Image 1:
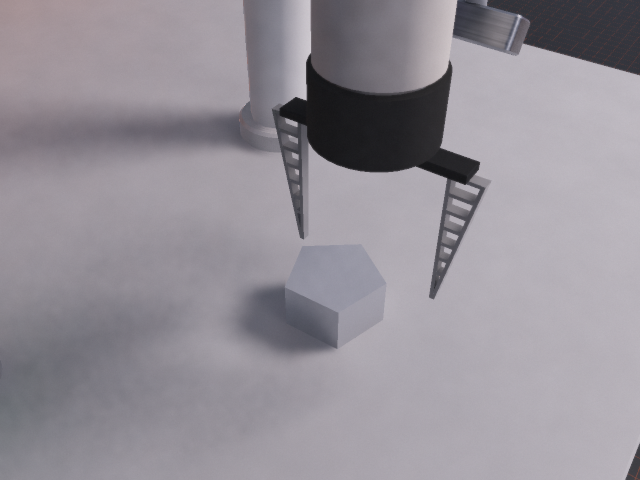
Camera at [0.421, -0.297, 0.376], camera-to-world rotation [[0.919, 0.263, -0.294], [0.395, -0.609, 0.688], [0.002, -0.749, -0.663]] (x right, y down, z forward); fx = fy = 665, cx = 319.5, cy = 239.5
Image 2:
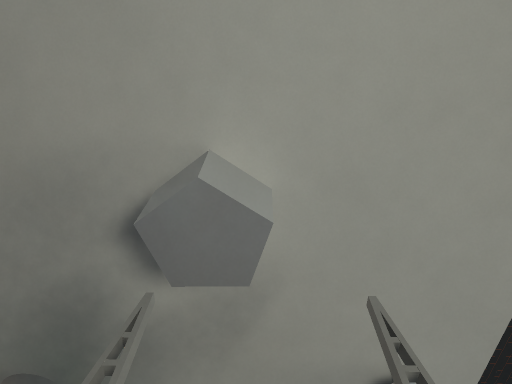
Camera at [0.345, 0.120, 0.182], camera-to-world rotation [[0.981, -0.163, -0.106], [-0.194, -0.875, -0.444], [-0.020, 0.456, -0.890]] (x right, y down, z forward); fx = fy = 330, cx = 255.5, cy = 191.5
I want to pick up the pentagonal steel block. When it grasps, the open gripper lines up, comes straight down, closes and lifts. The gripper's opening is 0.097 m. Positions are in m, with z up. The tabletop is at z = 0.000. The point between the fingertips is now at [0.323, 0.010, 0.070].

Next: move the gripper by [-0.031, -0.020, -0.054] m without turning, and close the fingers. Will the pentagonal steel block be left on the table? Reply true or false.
true
